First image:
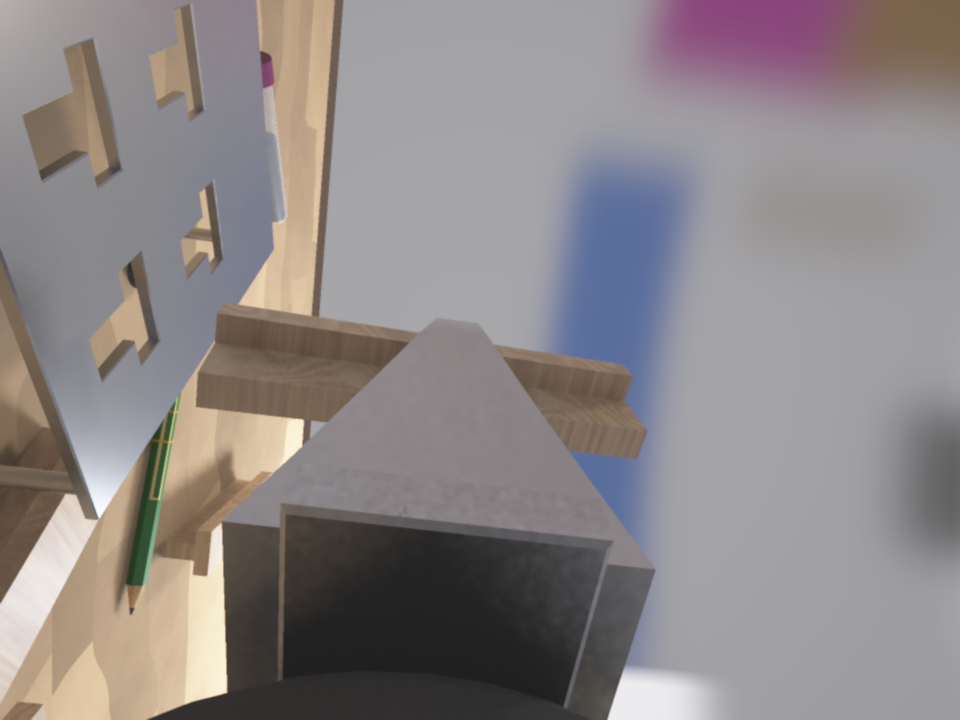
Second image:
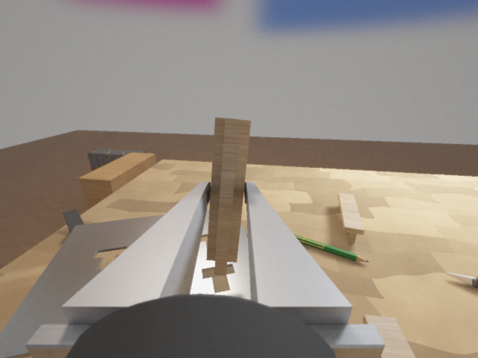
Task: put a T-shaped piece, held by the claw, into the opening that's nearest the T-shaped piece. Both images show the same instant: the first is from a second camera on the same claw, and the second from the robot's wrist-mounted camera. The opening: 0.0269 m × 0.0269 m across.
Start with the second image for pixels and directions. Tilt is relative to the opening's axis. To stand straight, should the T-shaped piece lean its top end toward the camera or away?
toward
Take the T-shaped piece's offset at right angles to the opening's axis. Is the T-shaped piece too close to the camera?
Yes.
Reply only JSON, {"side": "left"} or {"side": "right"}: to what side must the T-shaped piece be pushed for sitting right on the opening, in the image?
{"side": "left"}
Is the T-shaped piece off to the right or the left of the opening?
It's off to the right.
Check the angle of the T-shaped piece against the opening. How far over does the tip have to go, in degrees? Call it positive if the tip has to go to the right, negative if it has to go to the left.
+6°
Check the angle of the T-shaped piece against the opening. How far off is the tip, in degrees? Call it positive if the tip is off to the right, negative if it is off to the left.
-6°
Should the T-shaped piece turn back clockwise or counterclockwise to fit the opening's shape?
counterclockwise
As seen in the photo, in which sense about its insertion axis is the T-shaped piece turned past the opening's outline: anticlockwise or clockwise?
clockwise
